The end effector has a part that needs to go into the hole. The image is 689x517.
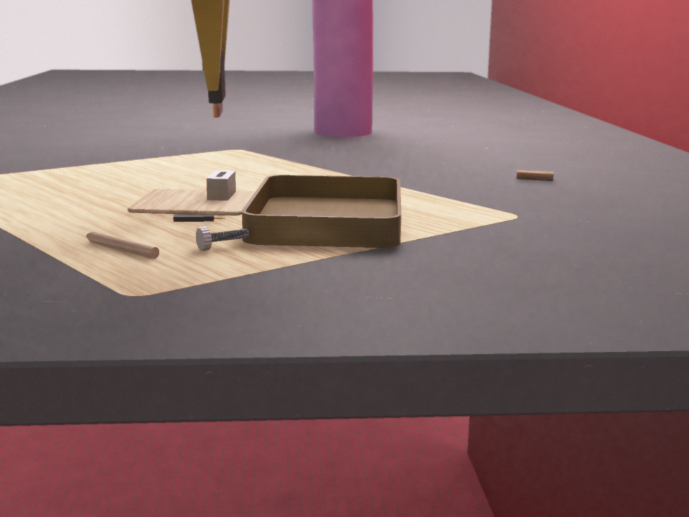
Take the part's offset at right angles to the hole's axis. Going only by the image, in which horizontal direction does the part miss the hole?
Leftward

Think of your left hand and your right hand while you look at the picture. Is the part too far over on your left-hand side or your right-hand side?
It's too far over on the left-hand side.

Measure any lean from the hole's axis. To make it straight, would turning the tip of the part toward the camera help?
Yes

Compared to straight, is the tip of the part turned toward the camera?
No
